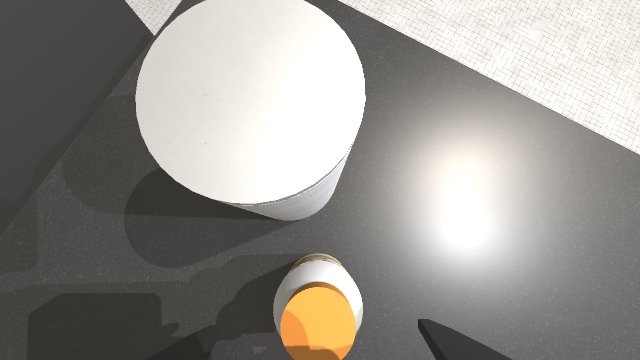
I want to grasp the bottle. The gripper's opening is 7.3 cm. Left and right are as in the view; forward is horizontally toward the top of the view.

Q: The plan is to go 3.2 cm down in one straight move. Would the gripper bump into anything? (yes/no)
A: no
